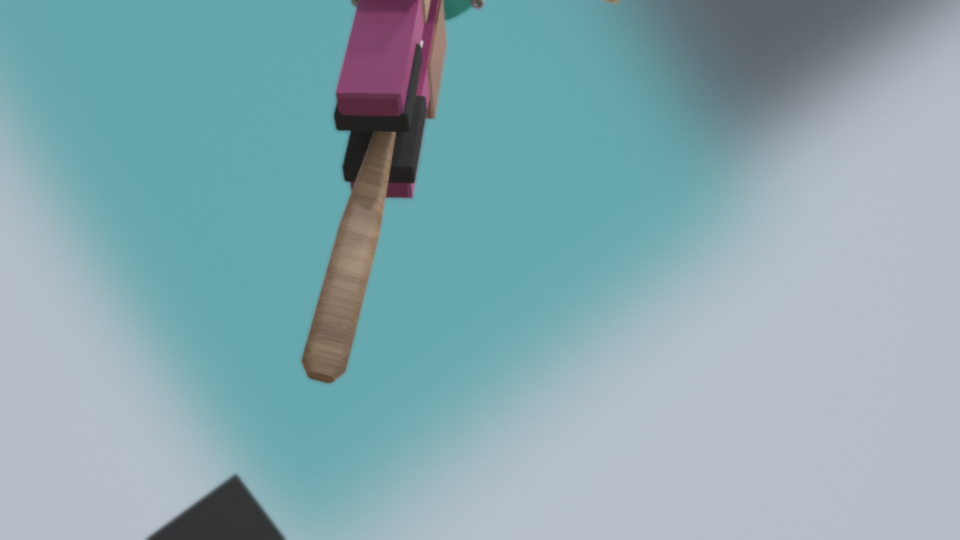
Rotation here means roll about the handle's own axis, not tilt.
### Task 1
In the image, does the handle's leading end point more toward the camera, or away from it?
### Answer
Toward

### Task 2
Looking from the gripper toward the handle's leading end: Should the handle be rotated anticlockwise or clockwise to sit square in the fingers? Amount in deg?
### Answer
Clockwise, 16°

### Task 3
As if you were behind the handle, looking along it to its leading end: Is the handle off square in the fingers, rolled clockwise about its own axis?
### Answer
No

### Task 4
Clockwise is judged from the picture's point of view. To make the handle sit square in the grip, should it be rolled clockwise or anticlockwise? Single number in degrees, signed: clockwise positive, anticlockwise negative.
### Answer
-16
